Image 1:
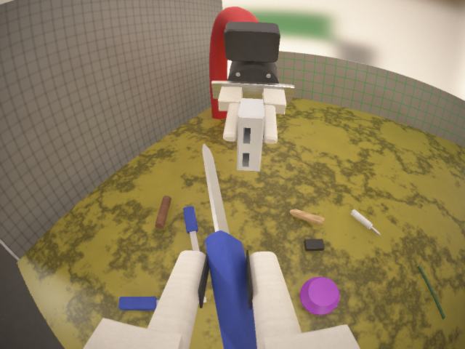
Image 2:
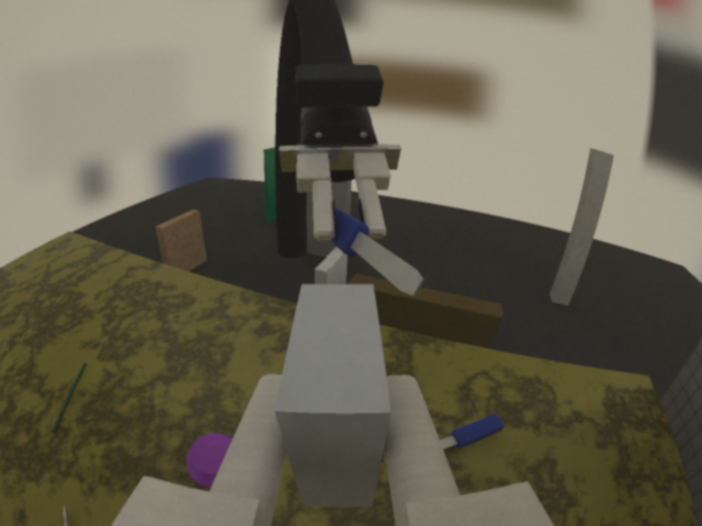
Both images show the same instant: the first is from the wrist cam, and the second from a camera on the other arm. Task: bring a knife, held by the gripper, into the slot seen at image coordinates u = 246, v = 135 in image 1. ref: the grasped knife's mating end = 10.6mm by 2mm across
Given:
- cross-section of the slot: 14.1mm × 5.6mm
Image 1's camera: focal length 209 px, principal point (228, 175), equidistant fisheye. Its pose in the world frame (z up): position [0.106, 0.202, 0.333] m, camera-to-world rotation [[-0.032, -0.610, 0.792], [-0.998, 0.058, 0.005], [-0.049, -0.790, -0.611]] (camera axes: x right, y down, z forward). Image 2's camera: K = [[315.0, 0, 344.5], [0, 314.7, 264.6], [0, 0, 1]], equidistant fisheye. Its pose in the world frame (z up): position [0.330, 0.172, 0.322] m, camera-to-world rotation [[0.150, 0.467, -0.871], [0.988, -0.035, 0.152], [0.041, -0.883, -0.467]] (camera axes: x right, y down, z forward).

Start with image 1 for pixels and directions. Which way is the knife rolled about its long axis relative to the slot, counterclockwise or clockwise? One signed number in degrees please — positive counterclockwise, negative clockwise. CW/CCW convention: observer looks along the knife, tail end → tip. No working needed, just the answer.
31

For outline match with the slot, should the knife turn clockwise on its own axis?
Yes

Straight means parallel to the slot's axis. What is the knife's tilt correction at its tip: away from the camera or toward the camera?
The tip needs 3° away from the camera.

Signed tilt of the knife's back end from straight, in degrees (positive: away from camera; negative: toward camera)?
+3°

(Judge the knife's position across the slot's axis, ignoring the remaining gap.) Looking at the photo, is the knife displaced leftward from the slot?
Yes

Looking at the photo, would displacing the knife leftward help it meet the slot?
No

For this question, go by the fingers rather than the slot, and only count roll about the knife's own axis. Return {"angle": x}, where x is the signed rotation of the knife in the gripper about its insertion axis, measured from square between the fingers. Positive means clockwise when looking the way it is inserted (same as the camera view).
{"angle": -31}

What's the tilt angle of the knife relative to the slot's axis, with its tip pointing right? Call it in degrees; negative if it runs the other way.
-19
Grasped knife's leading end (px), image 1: (206, 147)
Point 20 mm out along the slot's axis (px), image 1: (245, 148)
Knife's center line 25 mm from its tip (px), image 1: (210, 171)
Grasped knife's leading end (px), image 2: (418, 287)
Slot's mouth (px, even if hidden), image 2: (346, 327)
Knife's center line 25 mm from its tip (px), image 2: (390, 266)
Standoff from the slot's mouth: 22.3 mm
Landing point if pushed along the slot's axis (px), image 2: (431, 323)
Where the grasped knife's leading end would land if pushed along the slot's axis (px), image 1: (212, 133)

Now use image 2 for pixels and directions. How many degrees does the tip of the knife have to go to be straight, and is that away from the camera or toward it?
3°, away from the camera

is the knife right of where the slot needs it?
yes

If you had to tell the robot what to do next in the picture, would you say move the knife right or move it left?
I'd say move it left.
